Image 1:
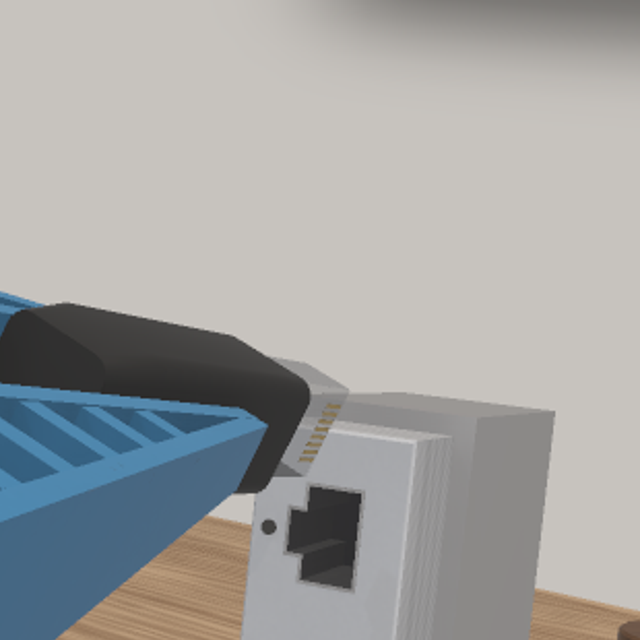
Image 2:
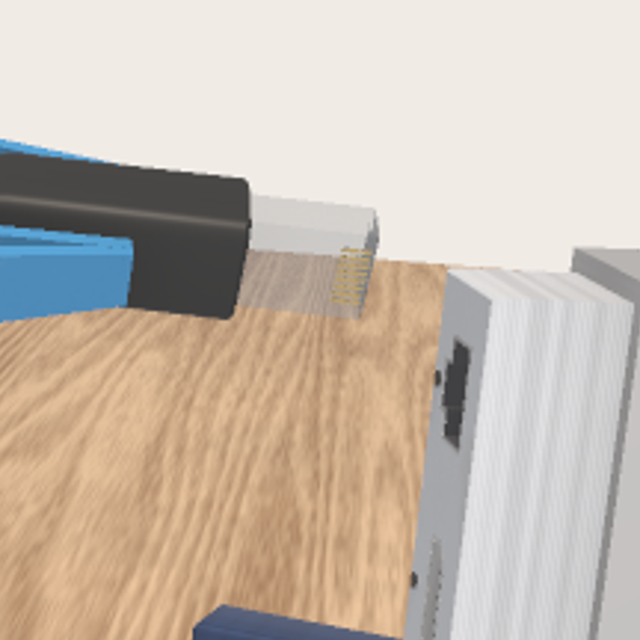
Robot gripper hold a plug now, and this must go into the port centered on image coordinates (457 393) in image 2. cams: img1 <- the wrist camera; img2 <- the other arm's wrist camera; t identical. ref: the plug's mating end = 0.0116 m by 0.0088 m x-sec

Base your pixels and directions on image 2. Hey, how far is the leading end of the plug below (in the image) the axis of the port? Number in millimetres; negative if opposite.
-15.0
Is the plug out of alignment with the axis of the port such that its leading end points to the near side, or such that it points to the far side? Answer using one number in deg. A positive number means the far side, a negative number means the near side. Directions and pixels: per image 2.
-4
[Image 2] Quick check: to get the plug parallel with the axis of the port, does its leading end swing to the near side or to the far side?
Far side
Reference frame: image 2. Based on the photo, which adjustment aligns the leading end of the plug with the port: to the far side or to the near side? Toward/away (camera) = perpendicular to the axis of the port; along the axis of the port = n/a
Far side
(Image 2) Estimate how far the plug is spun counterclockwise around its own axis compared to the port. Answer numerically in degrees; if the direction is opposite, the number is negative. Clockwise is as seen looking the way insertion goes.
-22
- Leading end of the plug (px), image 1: (306, 420)
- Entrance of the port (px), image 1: (330, 537)
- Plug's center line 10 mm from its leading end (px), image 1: (265, 416)
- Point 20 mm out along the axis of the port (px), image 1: (263, 556)
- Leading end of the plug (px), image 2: (368, 264)
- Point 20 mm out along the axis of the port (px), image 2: (289, 385)
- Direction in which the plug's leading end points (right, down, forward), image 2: [0.99, 0.13, -0.10]
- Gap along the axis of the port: 12.3 mm
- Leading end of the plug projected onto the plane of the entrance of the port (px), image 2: (472, 269)
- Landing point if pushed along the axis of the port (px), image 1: (345, 417)
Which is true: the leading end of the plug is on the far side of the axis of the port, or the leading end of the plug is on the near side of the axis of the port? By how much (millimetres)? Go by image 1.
4.8 mm to the near side
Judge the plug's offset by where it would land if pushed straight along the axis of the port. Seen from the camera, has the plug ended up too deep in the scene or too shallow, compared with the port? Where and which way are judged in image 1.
Too shallow
